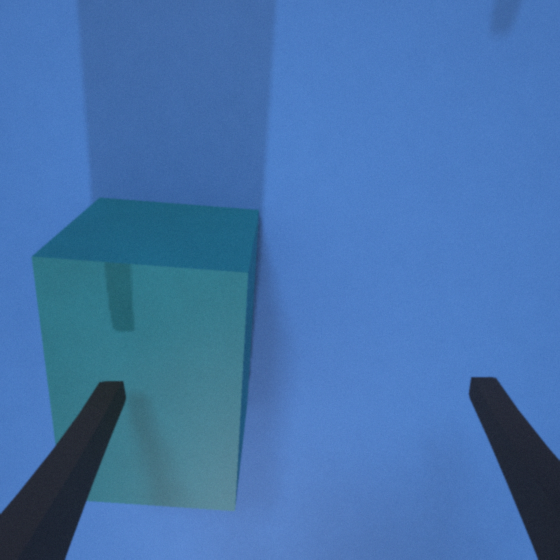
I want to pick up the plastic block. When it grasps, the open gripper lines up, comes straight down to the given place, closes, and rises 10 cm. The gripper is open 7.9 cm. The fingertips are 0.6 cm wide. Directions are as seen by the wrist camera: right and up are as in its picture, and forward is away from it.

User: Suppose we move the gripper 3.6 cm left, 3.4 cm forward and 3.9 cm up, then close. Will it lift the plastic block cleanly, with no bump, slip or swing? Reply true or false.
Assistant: true

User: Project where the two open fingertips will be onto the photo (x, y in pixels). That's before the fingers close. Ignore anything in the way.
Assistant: (35, 234) and (303, 229)

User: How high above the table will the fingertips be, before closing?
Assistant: 1.0 cm

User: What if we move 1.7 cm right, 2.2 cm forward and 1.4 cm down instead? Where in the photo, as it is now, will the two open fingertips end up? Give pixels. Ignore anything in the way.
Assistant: (209, 422) and (503, 420)

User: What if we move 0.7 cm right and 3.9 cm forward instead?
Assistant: (183, 362) and (445, 359)

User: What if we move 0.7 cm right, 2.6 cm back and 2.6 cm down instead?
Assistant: (120, 559) and (559, 558)
